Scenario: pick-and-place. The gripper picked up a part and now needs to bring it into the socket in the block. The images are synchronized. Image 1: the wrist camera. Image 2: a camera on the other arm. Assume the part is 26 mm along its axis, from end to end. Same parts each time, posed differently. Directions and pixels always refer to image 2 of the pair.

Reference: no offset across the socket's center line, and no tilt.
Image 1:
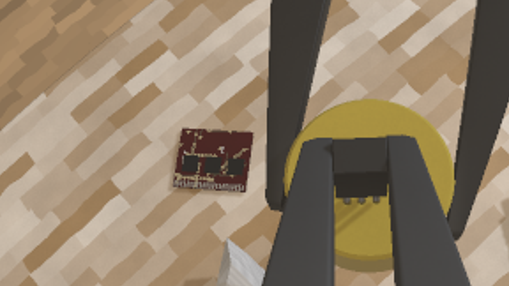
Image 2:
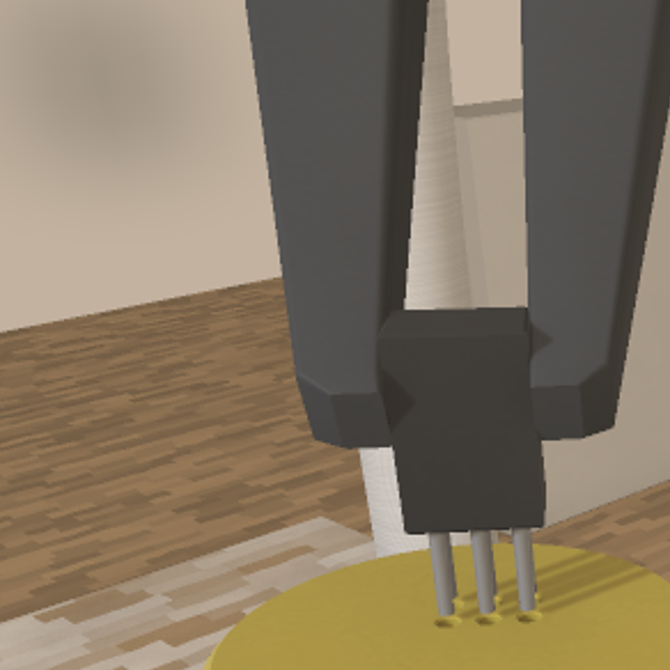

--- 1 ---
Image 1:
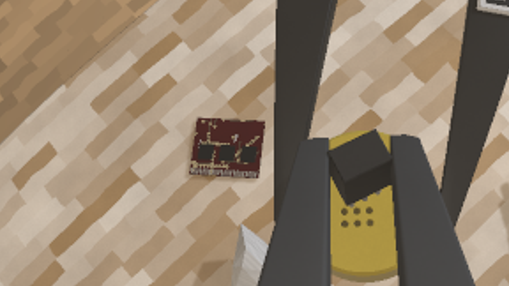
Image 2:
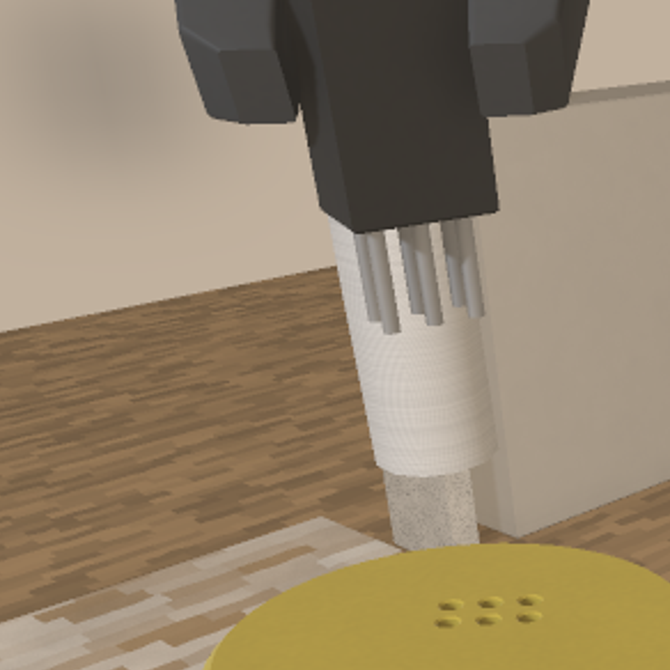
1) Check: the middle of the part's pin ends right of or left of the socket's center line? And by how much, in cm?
0.22 cm left

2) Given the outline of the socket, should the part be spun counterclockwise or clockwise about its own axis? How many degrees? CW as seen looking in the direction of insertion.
24.8 degrees clockwise

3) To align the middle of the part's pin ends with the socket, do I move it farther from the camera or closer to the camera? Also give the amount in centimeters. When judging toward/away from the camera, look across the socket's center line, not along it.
0.01 cm farther

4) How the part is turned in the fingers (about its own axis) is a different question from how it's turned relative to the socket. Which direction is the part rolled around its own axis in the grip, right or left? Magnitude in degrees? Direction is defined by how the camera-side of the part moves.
24.8 degrees right
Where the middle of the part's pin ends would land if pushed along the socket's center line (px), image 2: (464, 613)
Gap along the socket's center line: 2.69 cm

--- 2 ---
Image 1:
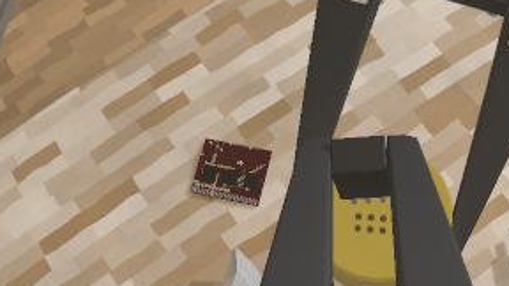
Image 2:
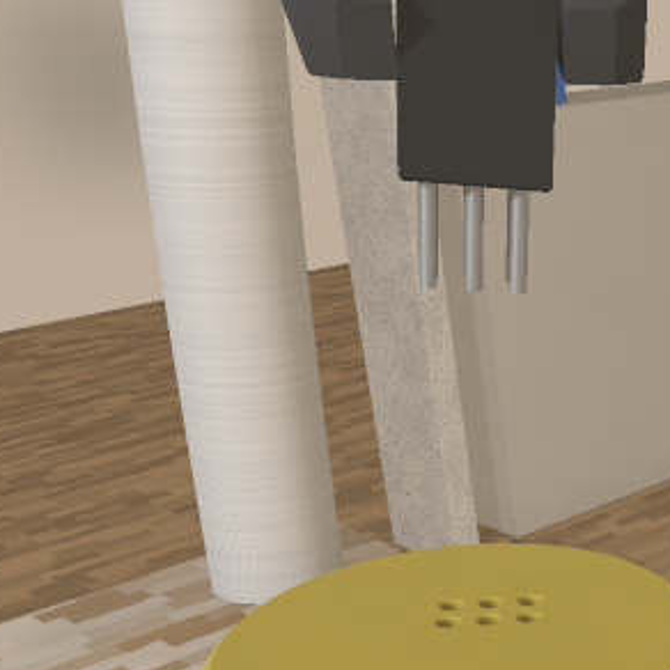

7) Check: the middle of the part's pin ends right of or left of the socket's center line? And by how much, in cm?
0.16 cm right

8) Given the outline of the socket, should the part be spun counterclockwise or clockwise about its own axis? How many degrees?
6.8 degrees clockwise

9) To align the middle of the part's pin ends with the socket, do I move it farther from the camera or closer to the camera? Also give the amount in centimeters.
0.16 cm closer

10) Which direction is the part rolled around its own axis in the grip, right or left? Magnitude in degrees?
0.0 degrees
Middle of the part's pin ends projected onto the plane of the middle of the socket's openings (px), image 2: (507, 601)
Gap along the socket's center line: 2.90 cm

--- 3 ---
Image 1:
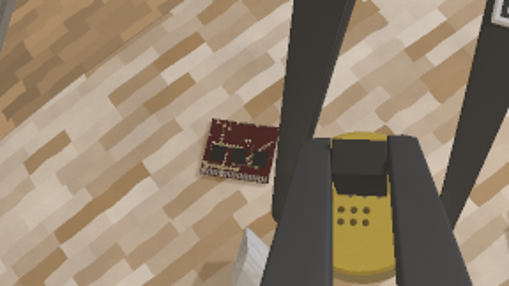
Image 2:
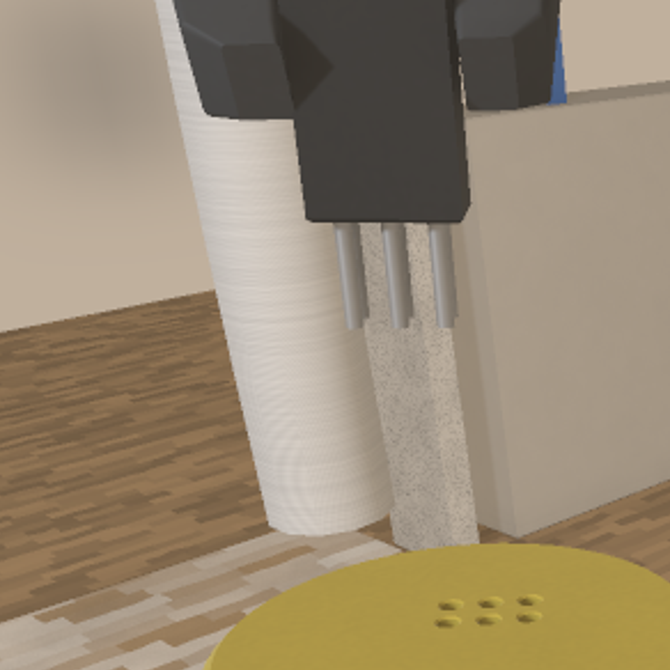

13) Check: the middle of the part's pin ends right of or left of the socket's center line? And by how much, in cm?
0.41 cm left

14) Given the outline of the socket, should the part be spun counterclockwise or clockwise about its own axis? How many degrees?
0.4 degrees counterclockwise

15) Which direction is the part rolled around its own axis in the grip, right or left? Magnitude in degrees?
5.3 degrees left
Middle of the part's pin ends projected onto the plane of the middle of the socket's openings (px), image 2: (442, 615)
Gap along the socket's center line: 2.66 cm
